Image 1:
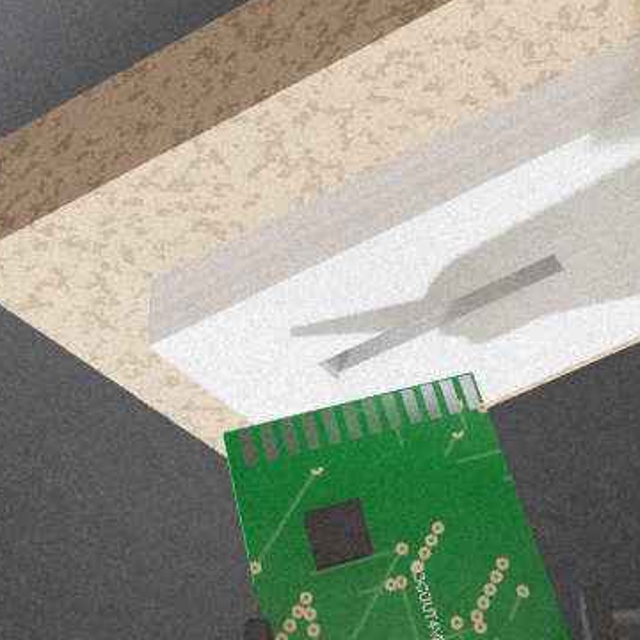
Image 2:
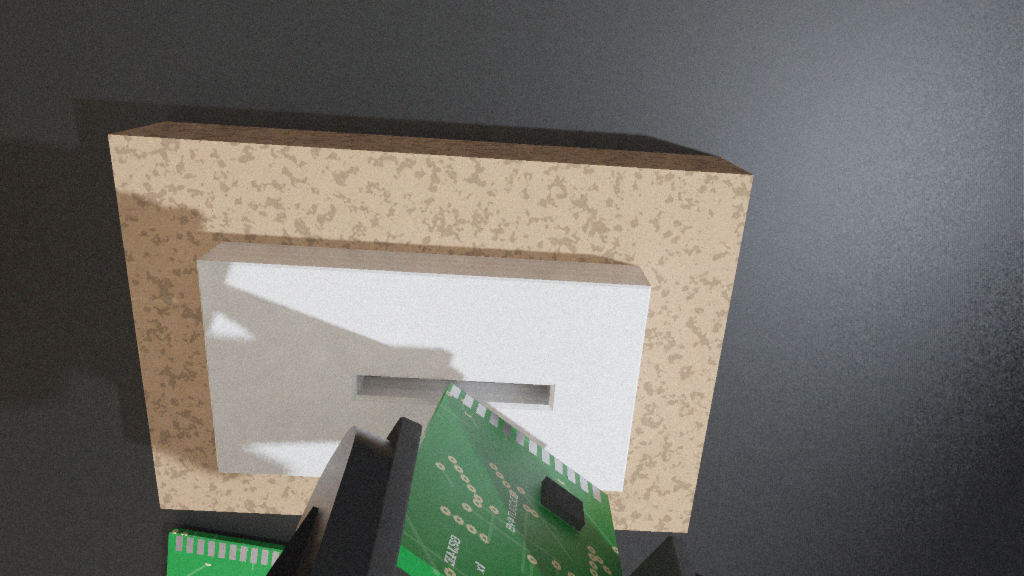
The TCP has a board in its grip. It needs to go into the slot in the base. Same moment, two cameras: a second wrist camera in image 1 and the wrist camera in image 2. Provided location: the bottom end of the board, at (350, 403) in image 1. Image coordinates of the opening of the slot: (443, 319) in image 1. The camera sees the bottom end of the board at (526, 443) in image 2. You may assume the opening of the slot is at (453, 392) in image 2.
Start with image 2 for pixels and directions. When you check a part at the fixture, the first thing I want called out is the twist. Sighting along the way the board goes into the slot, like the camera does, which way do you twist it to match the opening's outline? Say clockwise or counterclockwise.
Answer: counterclockwise
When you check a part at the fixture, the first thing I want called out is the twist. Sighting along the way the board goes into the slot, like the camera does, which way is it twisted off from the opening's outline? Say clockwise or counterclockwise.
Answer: clockwise
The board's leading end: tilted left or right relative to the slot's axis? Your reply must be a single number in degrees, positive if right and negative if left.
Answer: 4
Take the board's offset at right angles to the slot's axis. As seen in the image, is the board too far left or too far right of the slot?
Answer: Too far right
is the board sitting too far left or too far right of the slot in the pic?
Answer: too far right
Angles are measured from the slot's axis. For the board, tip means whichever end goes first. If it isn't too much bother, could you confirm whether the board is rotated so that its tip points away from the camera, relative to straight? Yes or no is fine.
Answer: Yes
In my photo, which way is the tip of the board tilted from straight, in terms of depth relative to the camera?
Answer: Away from the camera
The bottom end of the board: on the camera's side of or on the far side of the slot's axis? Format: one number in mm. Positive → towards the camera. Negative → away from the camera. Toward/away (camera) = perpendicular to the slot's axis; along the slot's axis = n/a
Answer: -3.0
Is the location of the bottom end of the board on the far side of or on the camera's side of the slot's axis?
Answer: far side
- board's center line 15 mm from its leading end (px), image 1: (393, 552)
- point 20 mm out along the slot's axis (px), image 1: (479, 500)
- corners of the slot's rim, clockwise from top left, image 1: (324, 364), (553, 258), (566, 273), (340, 377)
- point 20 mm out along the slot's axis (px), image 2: (438, 484)
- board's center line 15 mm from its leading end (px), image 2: (521, 498)
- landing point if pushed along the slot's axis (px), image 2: (525, 414)
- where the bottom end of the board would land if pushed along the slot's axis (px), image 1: (343, 345)
